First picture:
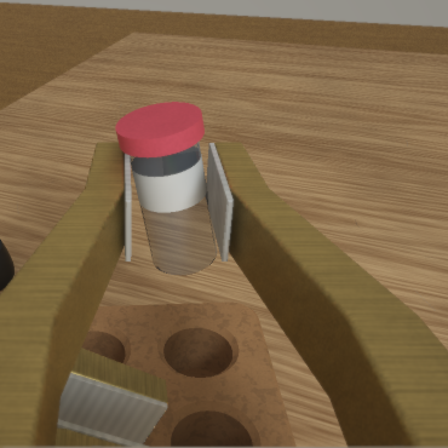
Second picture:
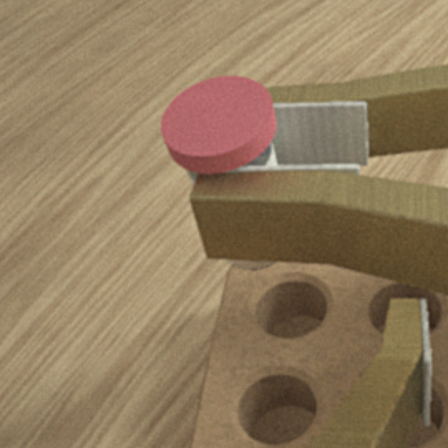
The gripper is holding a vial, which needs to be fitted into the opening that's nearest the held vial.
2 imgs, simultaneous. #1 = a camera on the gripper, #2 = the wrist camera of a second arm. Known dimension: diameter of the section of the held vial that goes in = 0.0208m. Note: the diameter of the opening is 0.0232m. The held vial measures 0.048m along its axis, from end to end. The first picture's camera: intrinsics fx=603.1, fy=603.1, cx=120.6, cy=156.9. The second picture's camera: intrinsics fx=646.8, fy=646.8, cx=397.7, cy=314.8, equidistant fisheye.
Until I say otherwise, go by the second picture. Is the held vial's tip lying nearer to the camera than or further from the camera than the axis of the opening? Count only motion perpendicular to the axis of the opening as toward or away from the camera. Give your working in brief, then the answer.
The second picture: leading end at [255, 240], opening at [290, 304]
The first picture: leading end at [185, 256], opening at [197, 347]
Let g be the gap along the axis, d the offset away from the second picture's camera, and s the offset to the right in the second picture
s ≈ -5.6 mm
In the second picture it looks 19.3 mm out along the axis: 0.63 g + 0.78 d + 0.02 s = 19.3
In the first picture it looks -4.4 mm across the axis (right is positive): 0.91 d + 0.42 s = -4.4
Solving: g = 33.6 mm, d = -2.3 mm
Answer: Nearer

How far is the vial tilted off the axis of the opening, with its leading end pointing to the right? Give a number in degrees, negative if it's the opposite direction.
3

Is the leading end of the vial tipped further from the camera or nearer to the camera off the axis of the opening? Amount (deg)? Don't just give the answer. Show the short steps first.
If it were straight, the vial would be seen about 45° from end-on
It's seen about 37° from end-on
Its top leans 45 - 37 = 8° nearer to the camera, so its leading end points further from the camera
Answer: Further, 8°
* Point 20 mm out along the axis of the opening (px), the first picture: [198, 299]
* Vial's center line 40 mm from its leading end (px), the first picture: [163, 145]
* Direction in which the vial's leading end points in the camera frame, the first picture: [0.20, 0.88, 0.43]
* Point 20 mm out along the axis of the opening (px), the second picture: [281, 262]
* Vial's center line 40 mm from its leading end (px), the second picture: [223, 139]
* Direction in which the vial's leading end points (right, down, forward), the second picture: [0.00, 0.47, 0.88]
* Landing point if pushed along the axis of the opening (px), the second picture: [274, 314]
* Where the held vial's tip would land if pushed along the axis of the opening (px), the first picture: [185, 337]
